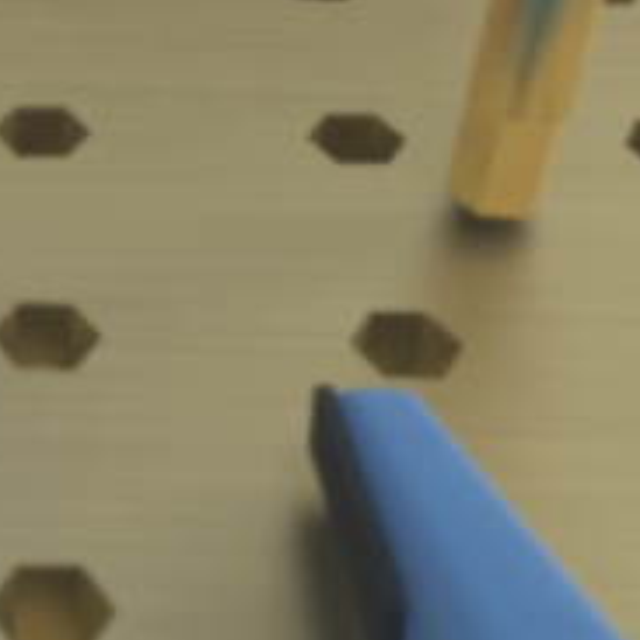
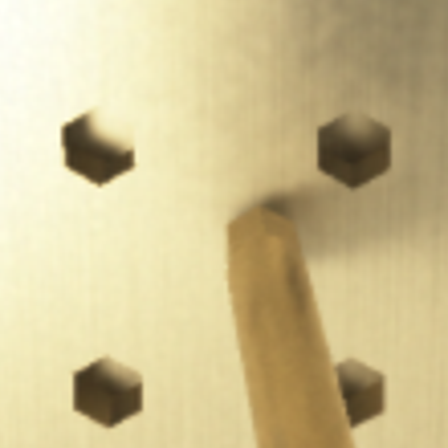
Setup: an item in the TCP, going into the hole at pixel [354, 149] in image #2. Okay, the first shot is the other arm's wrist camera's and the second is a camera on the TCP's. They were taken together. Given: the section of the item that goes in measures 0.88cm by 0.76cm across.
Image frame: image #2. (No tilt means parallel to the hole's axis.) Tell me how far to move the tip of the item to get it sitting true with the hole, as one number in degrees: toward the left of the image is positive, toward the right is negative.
-5.5°
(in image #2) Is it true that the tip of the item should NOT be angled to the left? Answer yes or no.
yes
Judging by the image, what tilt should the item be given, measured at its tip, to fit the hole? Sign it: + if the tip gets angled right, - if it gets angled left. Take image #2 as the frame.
5.5°
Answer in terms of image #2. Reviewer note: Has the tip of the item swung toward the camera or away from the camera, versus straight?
The tip has swung 4.4° toward the camera.
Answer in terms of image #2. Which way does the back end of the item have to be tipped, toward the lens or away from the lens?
Toward the lens
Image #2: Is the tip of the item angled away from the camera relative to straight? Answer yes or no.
no
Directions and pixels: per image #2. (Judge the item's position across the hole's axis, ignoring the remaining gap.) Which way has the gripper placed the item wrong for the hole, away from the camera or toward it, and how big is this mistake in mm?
Away from the camera, 9.8 mm.
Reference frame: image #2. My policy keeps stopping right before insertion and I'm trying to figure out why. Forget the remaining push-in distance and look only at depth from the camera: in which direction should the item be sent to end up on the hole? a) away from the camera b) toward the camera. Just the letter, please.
b
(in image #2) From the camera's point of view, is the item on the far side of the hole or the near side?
The far side
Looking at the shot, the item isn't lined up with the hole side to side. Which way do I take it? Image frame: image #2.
Right
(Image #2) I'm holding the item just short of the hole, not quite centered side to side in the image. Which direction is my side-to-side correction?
Rightward.
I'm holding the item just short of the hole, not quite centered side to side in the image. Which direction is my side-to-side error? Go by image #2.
Leftward.
